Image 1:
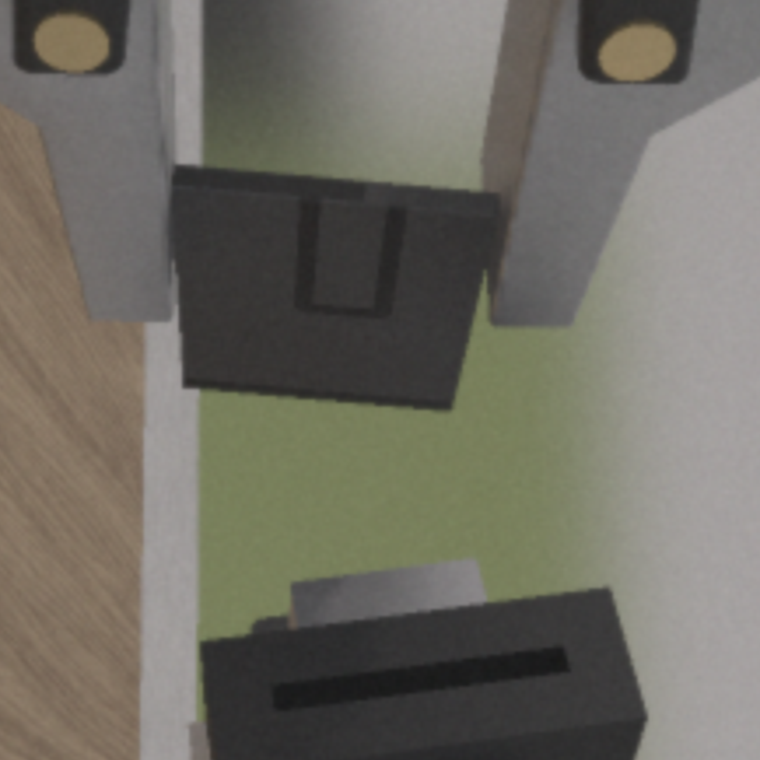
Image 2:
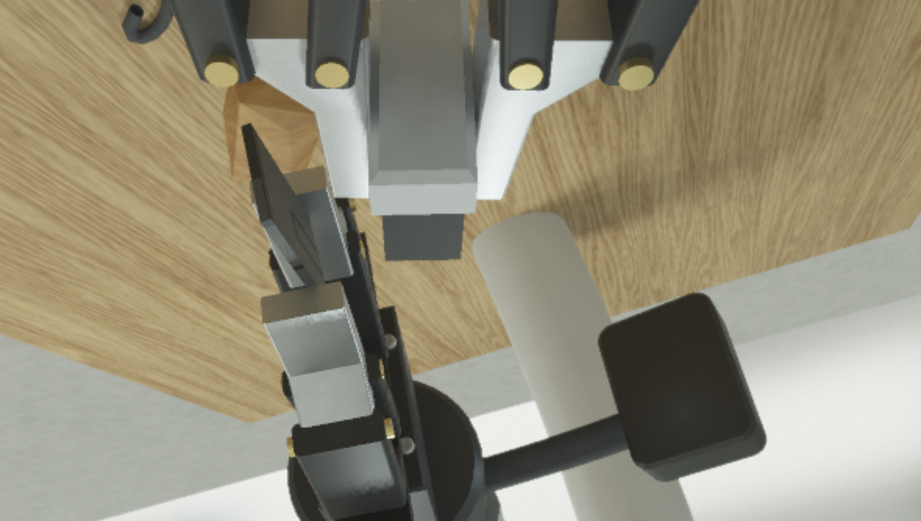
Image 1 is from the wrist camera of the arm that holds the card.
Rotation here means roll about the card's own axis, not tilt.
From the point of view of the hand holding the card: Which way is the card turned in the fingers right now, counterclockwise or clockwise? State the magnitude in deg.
5° clockwise
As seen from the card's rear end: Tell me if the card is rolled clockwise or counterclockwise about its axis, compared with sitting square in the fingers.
Clockwise
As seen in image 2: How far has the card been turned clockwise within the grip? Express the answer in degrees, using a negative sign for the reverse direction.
-5
